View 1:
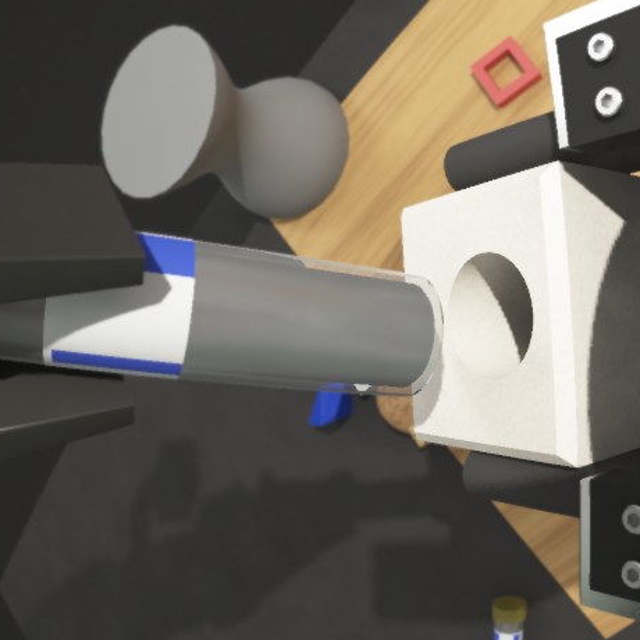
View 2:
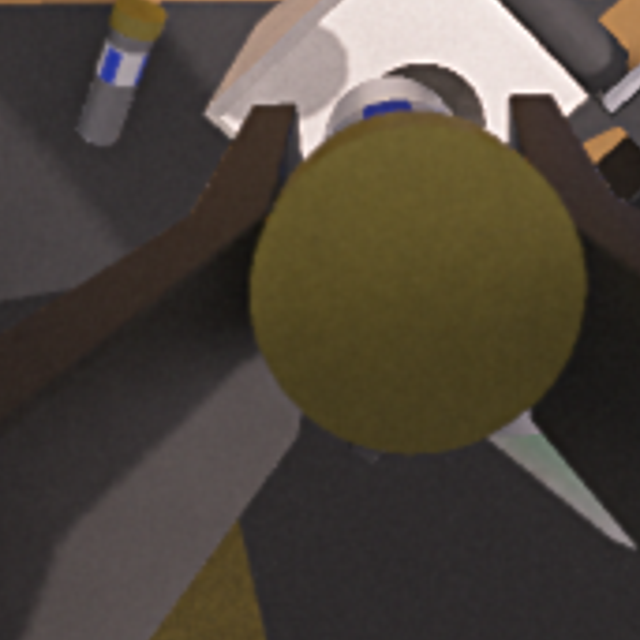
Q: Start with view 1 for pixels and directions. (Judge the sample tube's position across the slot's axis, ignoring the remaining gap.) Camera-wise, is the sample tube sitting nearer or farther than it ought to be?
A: farther

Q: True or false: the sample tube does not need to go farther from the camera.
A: True

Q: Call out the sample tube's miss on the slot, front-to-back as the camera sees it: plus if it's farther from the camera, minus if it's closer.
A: +4.6 mm

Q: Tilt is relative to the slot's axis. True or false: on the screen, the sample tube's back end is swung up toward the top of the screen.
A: True

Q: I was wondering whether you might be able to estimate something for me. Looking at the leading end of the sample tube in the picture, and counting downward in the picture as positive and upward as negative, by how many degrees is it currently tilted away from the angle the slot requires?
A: +9°

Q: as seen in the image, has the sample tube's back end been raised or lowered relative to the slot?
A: it's been raised.

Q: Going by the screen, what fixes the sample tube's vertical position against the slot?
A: Bring it higher

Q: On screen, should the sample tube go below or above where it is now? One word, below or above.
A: above

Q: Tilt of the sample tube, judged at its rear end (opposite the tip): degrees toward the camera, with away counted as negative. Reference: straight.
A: -7°

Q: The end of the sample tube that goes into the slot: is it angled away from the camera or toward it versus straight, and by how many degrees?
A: Toward the camera, 7°
